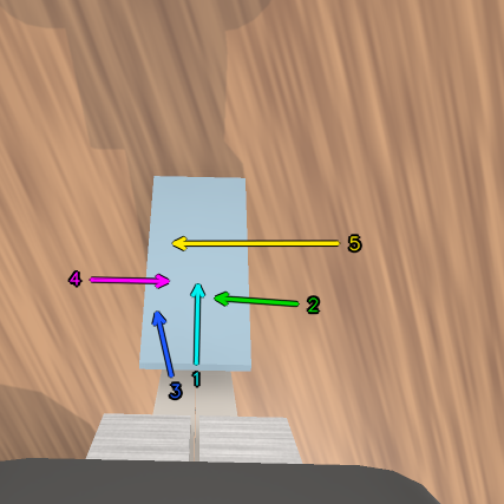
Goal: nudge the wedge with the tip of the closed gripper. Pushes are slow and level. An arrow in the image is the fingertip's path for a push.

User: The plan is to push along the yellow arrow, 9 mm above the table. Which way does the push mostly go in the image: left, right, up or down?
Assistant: left

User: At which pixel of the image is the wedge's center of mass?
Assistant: [197, 280]

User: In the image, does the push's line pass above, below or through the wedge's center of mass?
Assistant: Above it

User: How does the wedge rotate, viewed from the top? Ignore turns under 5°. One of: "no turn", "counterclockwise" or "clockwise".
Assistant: counterclockwise
